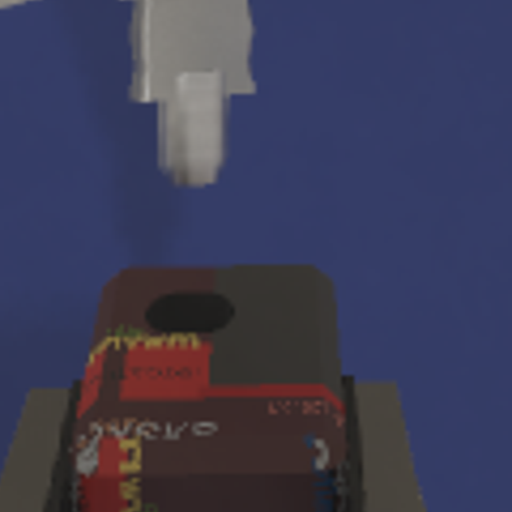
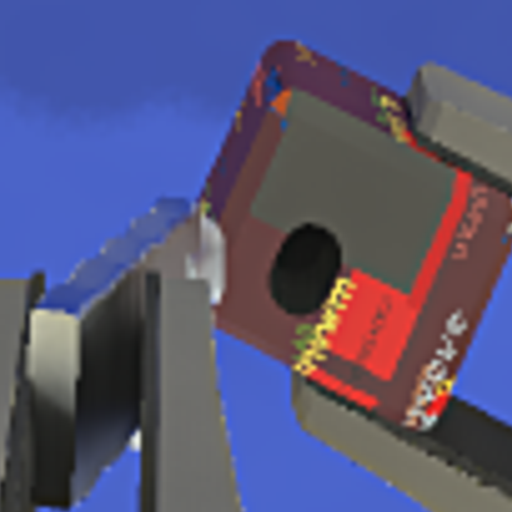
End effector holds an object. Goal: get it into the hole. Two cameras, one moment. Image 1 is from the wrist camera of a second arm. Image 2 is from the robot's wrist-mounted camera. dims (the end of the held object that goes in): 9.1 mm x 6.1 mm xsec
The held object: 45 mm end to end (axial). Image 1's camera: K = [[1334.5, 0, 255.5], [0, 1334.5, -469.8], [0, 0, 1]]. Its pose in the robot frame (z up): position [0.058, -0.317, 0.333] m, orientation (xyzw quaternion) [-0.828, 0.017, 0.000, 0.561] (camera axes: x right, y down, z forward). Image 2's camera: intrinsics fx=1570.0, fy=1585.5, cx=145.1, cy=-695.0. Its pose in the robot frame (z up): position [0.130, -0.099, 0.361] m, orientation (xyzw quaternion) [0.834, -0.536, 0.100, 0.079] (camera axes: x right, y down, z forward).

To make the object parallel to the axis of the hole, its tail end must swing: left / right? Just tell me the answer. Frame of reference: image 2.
Right
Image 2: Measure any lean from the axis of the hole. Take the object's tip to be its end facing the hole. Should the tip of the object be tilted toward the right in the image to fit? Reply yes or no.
no
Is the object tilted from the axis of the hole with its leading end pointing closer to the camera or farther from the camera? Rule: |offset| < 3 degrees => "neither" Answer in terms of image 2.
Farther
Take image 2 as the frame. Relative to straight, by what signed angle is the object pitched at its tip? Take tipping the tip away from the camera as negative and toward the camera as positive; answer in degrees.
-11°
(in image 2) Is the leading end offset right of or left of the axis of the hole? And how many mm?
11.2 mm left
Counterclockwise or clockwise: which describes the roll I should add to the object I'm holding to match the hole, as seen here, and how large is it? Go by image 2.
Clockwise, 26°.
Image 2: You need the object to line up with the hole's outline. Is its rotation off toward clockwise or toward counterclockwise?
It's off toward counterclockwise.
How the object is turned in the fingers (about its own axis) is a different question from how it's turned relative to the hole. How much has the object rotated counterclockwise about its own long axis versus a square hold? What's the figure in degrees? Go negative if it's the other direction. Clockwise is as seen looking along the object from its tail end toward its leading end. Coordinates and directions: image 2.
-2
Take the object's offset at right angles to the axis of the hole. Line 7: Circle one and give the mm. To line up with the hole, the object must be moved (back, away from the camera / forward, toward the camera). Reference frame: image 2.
Back, away from the camera, 6.5 mm
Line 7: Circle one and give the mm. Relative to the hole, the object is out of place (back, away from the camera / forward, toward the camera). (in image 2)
Forward, toward the camera, 6.5 mm
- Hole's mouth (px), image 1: (189, 312)
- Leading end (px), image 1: (193, 182)
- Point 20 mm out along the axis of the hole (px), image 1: (184, 147)
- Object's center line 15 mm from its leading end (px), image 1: (192, 55)
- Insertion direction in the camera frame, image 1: [0.03, 1.00, 0.07]
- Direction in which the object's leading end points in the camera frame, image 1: [0.02, 0.96, -0.28]
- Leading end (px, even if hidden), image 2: (205, 253)
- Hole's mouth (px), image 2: (305, 269)
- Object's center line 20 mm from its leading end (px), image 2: (146, 313)
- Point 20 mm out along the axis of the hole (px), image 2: (319, 367)
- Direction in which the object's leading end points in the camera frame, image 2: [0.33, 0.25, 0.91]
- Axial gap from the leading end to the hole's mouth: 8.3 mm
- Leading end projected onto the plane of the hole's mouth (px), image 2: (204, 218)
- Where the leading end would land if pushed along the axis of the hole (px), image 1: (195, 245)
